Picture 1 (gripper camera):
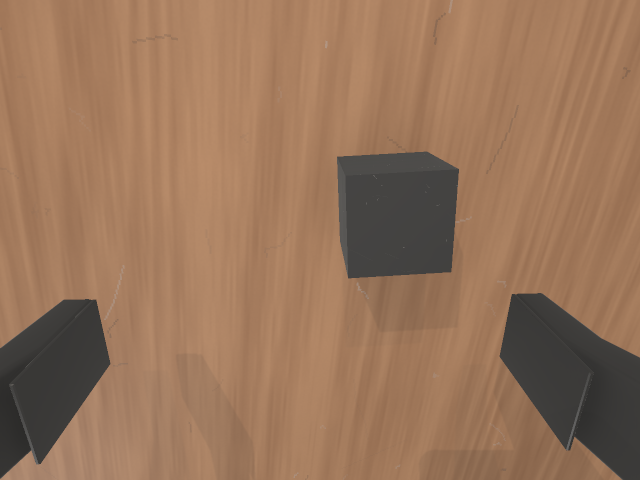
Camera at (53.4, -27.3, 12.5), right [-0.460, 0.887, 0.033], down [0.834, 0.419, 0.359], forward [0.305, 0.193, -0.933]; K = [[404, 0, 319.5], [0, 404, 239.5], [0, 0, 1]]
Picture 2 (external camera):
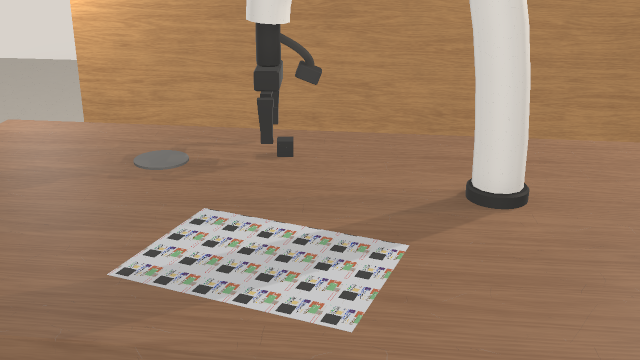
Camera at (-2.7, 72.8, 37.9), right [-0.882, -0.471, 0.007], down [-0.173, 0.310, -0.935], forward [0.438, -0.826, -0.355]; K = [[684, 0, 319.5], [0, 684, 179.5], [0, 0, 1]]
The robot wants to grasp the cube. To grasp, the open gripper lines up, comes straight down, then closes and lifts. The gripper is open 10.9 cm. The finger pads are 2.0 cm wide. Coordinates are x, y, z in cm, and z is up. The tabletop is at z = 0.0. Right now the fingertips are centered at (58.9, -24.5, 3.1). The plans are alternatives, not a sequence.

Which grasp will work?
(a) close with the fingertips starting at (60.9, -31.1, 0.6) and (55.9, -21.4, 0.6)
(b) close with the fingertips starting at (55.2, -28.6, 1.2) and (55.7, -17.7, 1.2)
(b)
